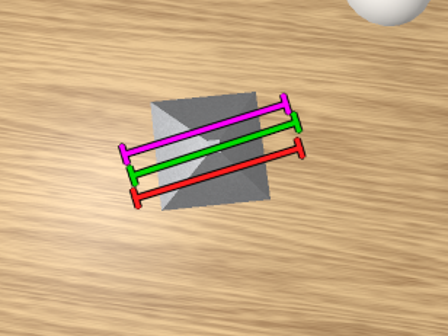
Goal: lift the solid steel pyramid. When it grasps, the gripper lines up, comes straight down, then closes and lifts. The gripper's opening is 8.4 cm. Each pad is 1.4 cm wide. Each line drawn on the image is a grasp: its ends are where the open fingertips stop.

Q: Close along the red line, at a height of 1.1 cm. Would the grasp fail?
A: Yes
